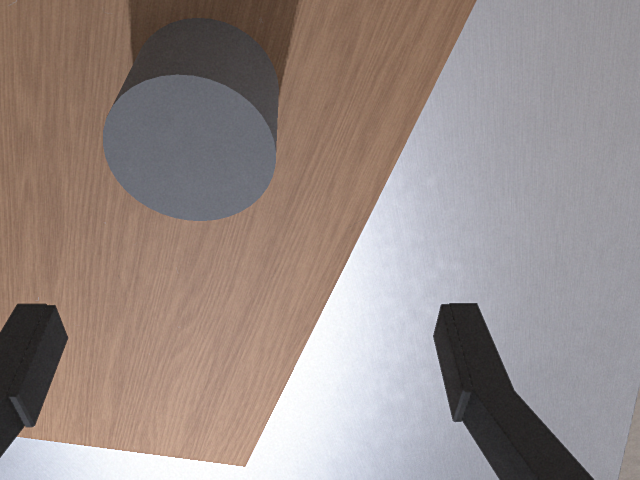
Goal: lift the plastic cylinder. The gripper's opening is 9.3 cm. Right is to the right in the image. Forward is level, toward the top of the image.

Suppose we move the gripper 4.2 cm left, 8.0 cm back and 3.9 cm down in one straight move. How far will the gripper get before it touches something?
All the way
